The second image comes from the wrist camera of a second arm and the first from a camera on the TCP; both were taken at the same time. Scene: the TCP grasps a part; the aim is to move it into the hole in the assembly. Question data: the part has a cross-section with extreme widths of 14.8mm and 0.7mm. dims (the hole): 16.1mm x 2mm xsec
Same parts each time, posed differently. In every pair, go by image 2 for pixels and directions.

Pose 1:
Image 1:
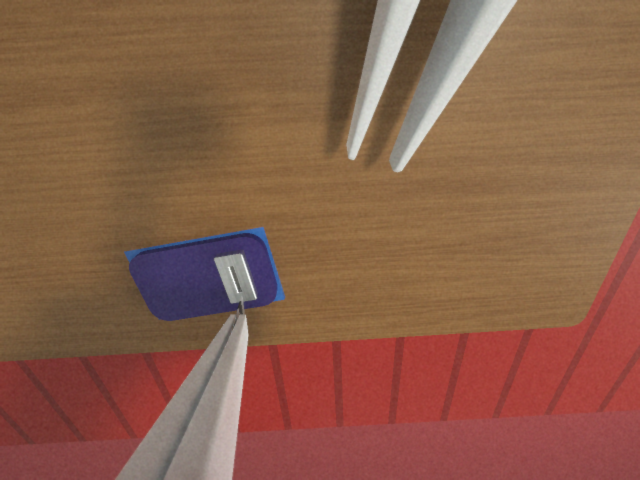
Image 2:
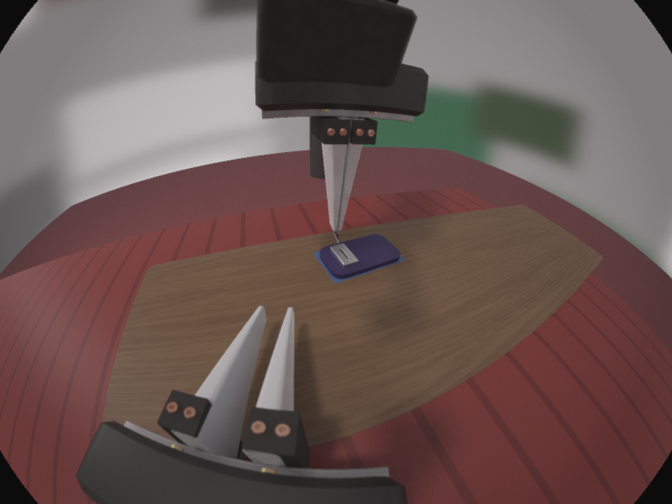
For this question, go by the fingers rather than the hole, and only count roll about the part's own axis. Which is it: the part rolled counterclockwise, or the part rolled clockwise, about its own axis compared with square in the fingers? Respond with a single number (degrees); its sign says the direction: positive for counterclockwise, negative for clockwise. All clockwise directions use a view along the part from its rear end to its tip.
0
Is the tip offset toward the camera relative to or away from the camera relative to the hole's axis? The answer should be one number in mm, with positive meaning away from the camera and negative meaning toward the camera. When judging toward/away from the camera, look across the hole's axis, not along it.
+8.7
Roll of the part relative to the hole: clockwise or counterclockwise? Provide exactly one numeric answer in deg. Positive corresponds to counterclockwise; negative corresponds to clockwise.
-11
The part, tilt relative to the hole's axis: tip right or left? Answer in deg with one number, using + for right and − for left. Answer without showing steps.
+2
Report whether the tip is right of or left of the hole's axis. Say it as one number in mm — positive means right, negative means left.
-8.1
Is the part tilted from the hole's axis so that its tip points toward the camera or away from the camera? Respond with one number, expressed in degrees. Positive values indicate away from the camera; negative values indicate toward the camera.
+1
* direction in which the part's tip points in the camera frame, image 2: [0.00, 0.78, 0.63]
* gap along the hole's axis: 9.7 mm

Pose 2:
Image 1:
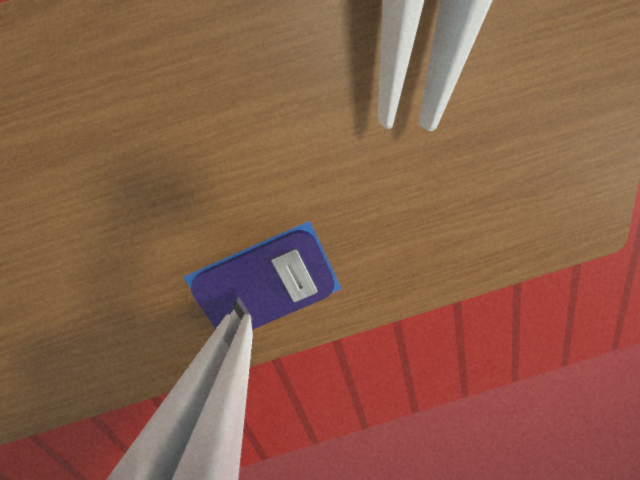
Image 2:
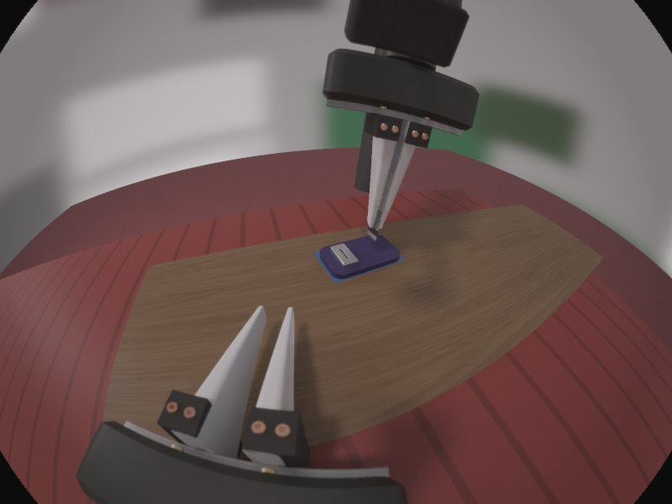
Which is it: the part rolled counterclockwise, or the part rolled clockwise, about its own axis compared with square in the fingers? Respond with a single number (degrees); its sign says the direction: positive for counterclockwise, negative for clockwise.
+23
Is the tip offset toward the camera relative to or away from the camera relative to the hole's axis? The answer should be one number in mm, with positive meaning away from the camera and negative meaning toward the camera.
+15.0
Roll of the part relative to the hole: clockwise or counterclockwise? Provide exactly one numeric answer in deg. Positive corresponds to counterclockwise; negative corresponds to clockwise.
0
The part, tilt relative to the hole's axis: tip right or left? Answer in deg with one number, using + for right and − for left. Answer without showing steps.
-5
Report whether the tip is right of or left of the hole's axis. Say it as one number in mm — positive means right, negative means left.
+23.5
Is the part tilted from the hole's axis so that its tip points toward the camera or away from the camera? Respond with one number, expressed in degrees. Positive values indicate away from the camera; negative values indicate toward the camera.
-6
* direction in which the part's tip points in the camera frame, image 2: [-0.14, 0.83, 0.54]
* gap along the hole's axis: 11.0 mm

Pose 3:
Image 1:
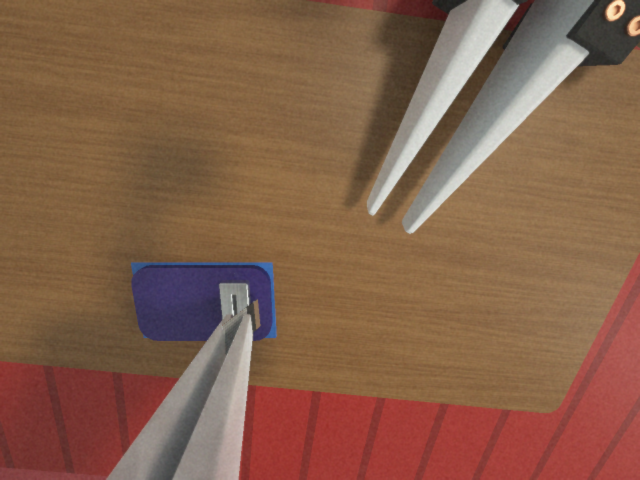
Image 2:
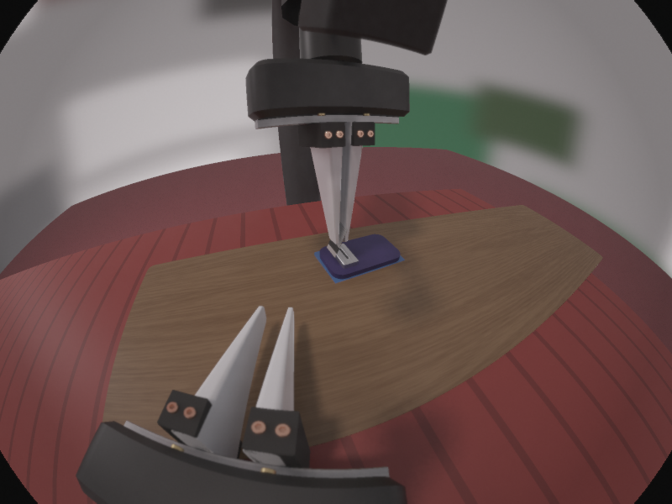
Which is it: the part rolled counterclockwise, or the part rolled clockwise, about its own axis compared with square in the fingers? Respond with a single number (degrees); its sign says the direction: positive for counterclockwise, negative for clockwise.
+3
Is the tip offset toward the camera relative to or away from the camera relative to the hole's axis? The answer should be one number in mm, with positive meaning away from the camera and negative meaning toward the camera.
-7.5
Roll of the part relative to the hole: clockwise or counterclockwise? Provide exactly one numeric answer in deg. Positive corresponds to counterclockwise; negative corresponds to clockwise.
+3
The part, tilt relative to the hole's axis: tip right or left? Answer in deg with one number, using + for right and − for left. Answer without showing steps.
-19
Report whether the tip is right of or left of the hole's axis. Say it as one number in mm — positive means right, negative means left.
-11.5
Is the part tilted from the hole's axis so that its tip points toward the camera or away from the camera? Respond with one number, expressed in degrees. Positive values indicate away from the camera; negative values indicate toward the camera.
-8
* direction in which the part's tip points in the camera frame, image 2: [-0.36, 0.81, 0.47]
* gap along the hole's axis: 6.1 mm

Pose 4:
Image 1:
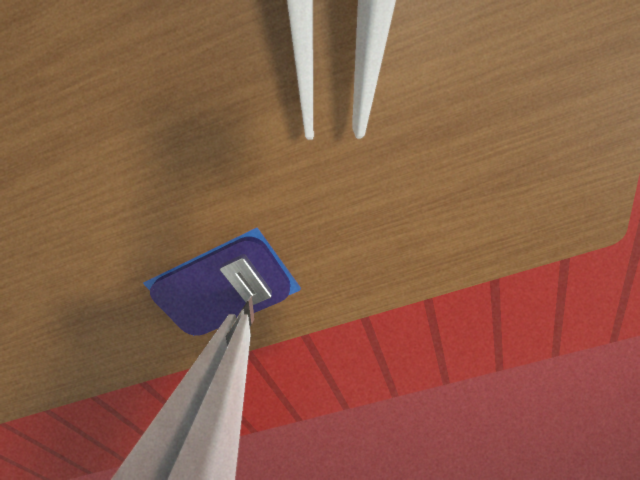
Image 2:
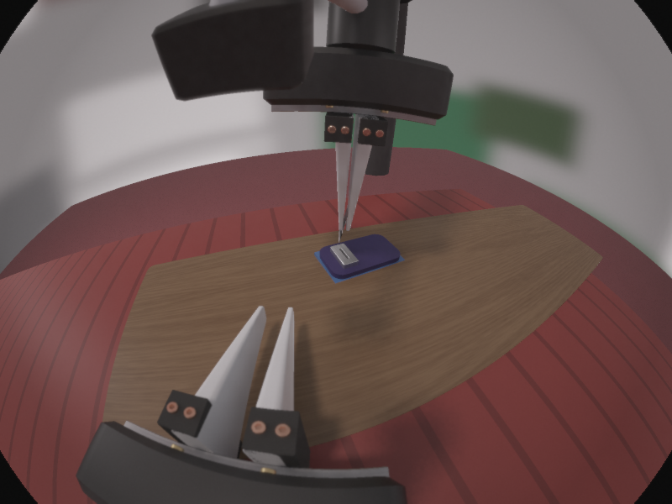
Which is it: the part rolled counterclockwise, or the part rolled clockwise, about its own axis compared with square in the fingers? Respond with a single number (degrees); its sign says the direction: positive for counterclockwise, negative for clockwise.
0
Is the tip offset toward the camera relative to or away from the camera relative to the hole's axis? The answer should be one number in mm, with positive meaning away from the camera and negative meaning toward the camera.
+4.9
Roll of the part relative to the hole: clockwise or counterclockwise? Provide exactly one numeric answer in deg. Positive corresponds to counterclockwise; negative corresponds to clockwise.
-27
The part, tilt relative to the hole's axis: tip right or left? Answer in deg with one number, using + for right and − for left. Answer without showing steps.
-12
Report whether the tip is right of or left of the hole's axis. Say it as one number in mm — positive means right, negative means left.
-5.3
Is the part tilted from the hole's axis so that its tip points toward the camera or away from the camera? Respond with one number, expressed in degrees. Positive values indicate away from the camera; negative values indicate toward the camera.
+1
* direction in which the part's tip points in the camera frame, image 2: [-0.25, 0.75, 0.62]
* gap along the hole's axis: 13.6 mm

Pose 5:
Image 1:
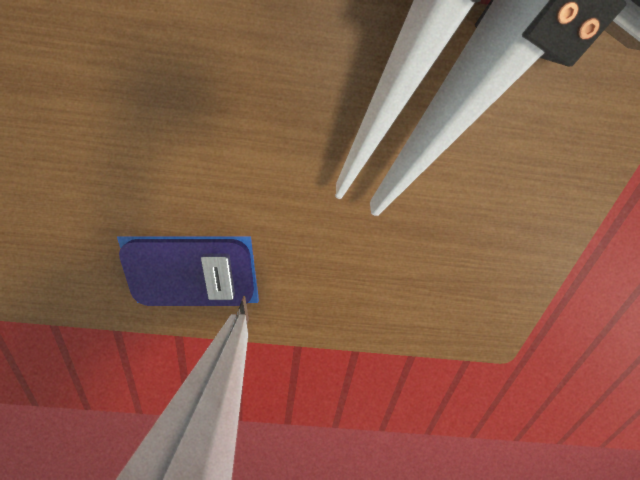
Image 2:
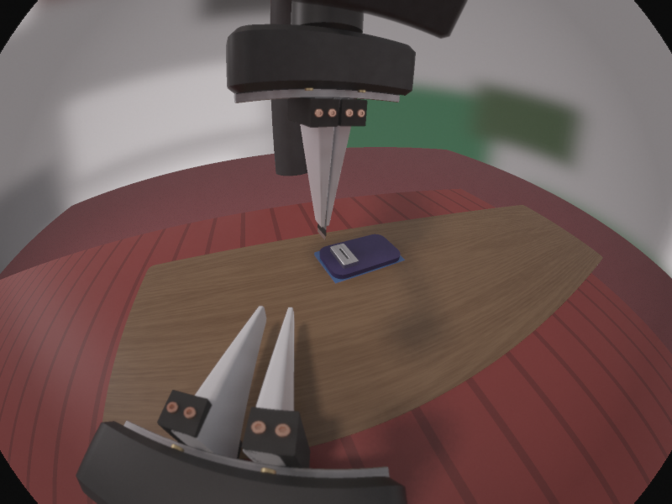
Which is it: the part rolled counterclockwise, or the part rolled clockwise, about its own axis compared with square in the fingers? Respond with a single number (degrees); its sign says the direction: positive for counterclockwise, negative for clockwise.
+2
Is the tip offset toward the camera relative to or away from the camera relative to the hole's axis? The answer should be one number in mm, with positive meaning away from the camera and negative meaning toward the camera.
-8.1
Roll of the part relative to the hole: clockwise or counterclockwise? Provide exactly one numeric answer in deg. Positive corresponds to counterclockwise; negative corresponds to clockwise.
+2
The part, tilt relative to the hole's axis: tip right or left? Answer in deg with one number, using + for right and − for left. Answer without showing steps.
-1
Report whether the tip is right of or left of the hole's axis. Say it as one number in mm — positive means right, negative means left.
-19.9
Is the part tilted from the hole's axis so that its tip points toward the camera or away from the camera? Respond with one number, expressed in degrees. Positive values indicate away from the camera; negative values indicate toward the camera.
-1
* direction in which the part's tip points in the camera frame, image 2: [-0.05, 0.80, 0.59]
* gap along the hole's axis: 23.6 mm

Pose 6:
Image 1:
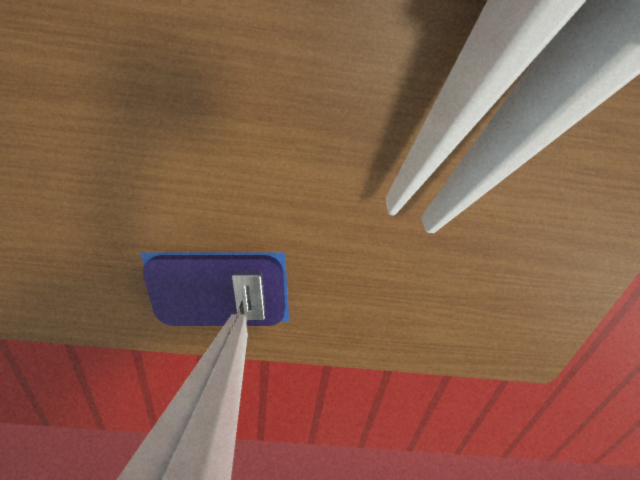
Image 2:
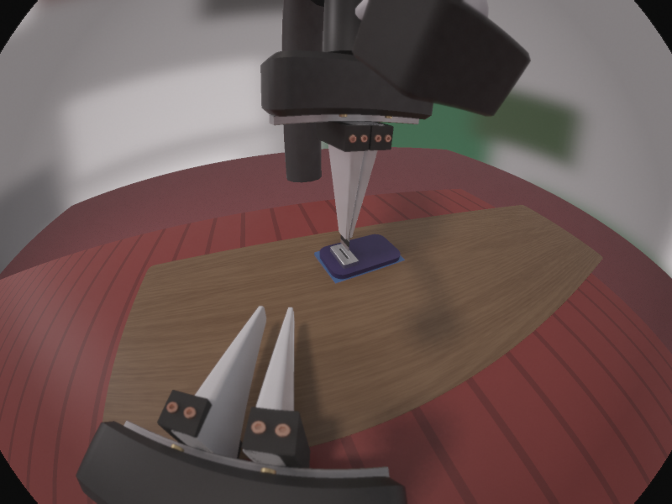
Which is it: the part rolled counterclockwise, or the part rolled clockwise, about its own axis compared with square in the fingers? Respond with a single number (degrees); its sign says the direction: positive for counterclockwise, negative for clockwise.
0
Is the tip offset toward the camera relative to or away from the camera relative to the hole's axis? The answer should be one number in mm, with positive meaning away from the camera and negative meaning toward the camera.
0.0
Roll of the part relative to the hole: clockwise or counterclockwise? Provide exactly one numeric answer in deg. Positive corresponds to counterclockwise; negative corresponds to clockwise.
0
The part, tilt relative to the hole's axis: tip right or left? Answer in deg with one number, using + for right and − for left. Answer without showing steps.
0
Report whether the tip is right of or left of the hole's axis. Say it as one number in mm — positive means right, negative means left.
0.0
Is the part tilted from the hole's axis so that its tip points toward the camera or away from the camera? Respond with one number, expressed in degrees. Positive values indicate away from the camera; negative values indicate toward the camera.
0
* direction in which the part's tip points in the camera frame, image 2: [-0.04, 0.79, 0.61]
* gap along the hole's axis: 7.8 mm
